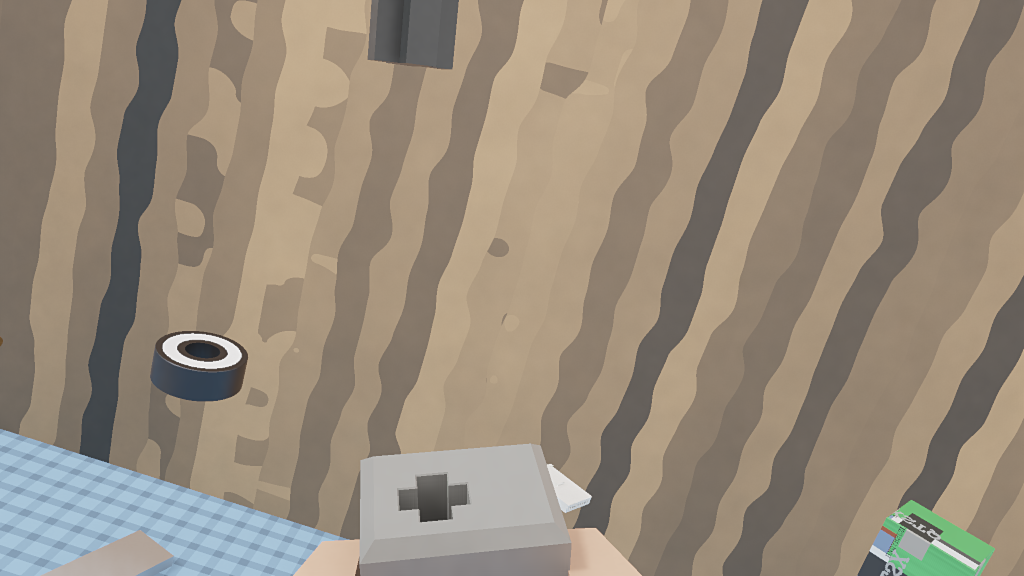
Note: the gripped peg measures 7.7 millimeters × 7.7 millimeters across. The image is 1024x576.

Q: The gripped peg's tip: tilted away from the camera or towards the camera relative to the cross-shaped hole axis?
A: towards

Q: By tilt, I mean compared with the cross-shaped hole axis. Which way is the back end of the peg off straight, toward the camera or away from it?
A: Away from the camera, by 12°.

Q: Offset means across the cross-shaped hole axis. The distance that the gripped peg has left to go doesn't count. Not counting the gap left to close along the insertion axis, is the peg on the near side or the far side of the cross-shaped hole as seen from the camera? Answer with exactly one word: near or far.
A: near

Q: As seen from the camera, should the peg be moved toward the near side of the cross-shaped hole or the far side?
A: far

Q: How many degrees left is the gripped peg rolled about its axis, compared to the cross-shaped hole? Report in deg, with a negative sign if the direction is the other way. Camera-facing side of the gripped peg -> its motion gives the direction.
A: -12

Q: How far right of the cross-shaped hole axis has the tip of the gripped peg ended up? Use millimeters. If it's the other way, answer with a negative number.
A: -1

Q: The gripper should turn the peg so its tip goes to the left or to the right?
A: So the tip goes to the right.

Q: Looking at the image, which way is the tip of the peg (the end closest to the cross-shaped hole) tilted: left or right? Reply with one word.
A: left
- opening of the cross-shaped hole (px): (434, 496)
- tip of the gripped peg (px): (410, 64)
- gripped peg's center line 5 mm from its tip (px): (414, 10)
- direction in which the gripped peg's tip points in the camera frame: [-0.11, 0.97, 0.22]
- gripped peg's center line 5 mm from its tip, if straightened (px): (408, 10)
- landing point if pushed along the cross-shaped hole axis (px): (424, 501)
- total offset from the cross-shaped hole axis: 1 mm
